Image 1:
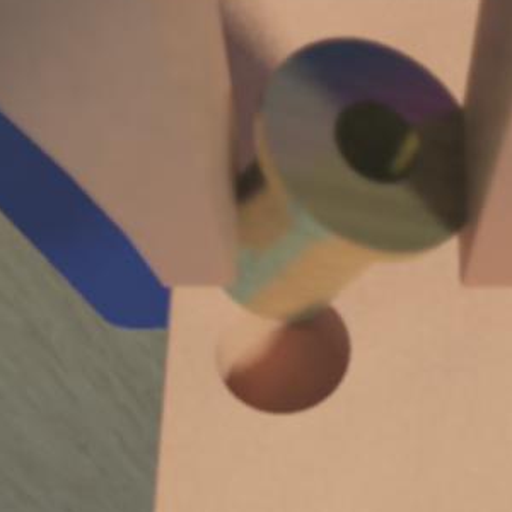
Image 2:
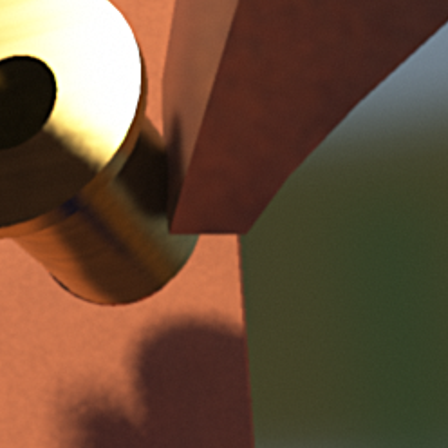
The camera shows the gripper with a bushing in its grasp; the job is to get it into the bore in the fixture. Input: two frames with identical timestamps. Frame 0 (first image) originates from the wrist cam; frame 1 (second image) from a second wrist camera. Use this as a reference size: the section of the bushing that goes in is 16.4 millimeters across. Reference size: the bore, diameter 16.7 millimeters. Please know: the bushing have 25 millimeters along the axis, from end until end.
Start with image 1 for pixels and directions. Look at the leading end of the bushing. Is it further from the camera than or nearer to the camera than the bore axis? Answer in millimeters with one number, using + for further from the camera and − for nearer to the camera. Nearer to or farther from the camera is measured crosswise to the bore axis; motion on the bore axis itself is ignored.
5.6

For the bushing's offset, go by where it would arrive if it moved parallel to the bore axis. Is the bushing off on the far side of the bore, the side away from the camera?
Yes

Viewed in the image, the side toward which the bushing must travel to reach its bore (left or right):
Left

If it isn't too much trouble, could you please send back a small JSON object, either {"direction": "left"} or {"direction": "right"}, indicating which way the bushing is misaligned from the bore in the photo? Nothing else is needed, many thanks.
{"direction": "right"}

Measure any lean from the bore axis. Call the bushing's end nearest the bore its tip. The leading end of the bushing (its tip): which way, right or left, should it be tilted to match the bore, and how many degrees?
Right, 24.2°

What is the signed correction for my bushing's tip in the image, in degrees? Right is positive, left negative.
24.2°

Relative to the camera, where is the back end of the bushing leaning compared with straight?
Toward the camera
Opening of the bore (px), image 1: (283, 349)
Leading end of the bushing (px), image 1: (276, 252)
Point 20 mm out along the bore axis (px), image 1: (272, 281)
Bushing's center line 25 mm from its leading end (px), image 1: (375, 143)
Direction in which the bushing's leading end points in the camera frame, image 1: [-0.41, 0.36, 0.84]
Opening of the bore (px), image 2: (111, 236)
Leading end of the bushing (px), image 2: (122, 224)
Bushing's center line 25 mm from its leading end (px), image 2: (10, 103)
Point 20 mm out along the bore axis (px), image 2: (123, 151)
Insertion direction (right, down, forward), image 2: [0.01, 0.40, 0.91]
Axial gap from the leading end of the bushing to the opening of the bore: 15.4 mm
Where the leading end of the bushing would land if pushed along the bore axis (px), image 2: (113, 283)
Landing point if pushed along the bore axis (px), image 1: (284, 306)
